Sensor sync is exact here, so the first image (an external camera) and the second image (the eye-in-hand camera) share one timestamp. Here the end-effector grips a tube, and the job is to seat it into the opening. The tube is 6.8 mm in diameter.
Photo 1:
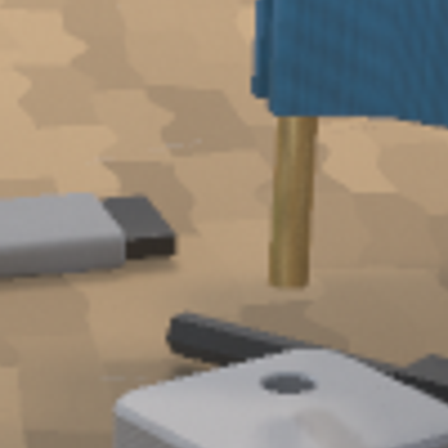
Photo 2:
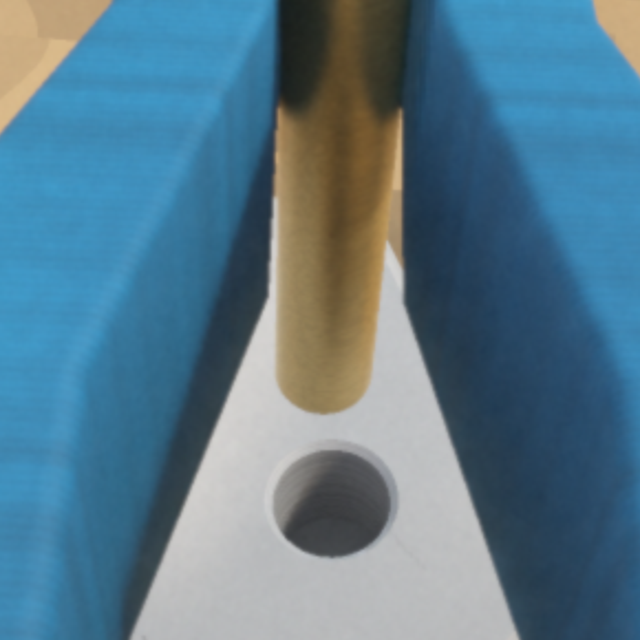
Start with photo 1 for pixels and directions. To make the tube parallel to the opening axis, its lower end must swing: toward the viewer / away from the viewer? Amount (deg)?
Away, 3 degrees
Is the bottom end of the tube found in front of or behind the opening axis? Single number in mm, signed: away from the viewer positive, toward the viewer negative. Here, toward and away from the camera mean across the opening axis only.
-1
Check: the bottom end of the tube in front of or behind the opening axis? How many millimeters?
In front, 1 mm
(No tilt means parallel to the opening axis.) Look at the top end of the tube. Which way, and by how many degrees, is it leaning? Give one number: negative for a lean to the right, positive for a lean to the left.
-3°
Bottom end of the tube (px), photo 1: [287, 283]
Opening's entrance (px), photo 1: [289, 382]
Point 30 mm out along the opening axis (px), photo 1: [289, 210]
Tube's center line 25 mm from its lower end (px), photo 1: [296, 137]
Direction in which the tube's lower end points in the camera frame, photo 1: [-0.06, 0.99, 0.14]
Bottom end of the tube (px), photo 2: [323, 370]
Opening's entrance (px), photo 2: [331, 498]
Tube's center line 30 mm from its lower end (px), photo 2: [339, 112]
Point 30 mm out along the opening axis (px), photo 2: [332, 271]
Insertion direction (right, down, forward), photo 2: [-0.02, 0.67, 0.75]
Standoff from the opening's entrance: 18 mm
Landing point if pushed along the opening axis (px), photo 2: [323, 493]
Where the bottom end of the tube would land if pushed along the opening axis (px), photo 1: [287, 384]
